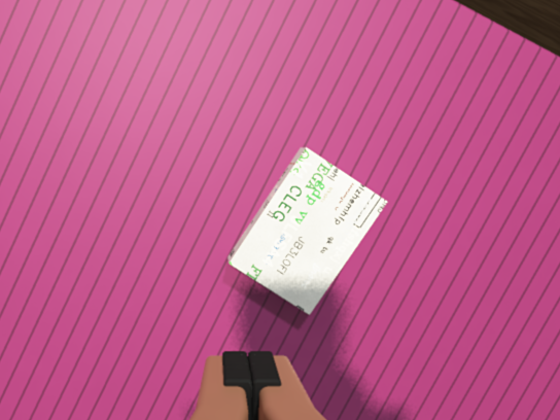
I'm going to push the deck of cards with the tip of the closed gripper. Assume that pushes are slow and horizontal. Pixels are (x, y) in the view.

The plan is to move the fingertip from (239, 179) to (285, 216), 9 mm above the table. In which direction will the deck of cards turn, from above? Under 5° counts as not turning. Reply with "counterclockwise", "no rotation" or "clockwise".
no rotation
